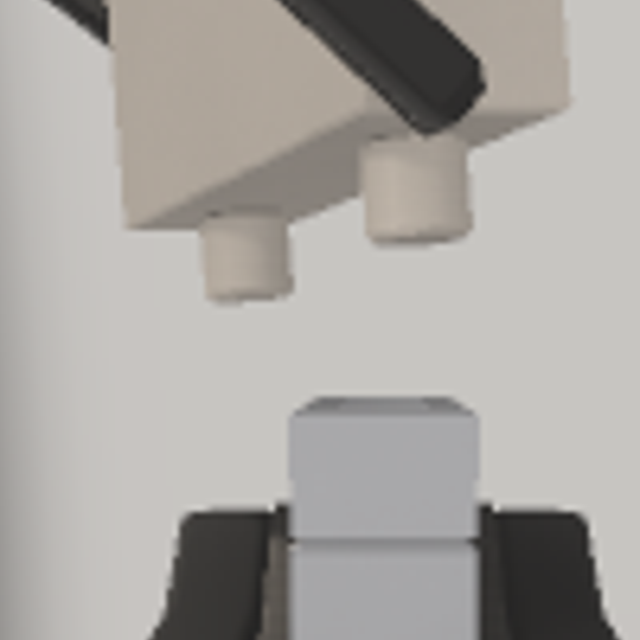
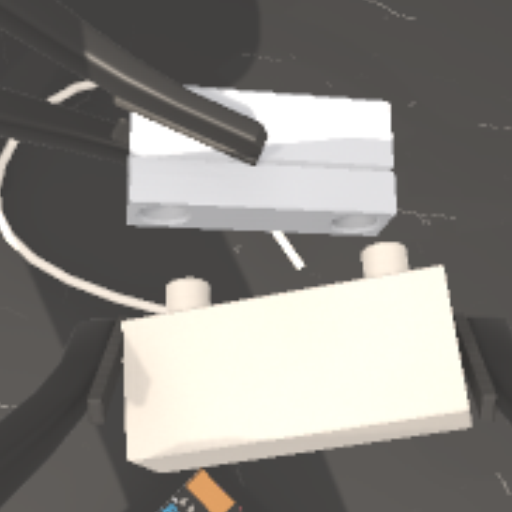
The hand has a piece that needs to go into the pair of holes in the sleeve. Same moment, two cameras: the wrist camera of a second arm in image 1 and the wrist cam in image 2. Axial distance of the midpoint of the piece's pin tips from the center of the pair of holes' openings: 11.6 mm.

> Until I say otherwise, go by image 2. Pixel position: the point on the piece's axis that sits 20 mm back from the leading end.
(294, 364)
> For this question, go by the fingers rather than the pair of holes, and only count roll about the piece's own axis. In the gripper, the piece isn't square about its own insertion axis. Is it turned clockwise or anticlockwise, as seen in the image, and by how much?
anticlockwise, 12.1°
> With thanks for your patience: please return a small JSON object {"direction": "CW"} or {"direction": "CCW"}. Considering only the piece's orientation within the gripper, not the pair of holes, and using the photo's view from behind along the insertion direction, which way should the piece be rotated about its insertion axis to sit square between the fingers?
{"direction": "CW"}
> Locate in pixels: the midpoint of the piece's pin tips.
(283, 267)
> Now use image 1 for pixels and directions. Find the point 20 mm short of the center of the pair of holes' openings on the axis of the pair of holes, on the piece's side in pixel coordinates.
(383, 173)
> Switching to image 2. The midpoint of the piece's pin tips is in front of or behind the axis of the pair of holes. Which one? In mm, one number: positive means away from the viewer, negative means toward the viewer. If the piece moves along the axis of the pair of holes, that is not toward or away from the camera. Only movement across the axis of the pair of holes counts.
-4
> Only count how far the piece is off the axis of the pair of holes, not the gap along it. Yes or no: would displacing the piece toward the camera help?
No
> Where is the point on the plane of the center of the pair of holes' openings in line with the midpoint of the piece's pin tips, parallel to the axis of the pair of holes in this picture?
(281, 212)
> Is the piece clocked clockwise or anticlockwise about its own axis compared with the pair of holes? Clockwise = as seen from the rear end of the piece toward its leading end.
anticlockwise
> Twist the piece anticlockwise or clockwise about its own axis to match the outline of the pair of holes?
clockwise
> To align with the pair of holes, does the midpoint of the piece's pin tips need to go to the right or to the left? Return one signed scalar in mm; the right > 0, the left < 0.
-4
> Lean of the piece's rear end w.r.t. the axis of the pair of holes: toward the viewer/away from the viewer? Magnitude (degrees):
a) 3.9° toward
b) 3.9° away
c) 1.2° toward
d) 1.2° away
a
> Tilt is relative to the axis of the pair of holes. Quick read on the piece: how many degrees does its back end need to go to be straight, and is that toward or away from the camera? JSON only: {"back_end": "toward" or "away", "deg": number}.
{"back_end": "away", "deg": 3.9}
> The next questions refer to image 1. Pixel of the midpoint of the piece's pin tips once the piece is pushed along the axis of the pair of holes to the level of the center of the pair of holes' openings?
(327, 402)
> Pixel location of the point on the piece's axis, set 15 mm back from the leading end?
(313, 104)
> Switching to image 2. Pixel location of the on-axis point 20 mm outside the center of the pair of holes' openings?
(263, 314)
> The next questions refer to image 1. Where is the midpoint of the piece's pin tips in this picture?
(326, 272)
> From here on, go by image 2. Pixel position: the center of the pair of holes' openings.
(261, 220)
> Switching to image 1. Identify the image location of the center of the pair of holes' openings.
(383, 403)
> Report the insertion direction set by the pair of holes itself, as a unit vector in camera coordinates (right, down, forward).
[0.00, 1.00, 0.04]
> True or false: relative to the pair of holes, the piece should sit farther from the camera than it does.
False
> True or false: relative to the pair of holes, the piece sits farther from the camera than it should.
True
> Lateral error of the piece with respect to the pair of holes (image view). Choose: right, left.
Left
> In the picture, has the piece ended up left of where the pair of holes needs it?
Yes
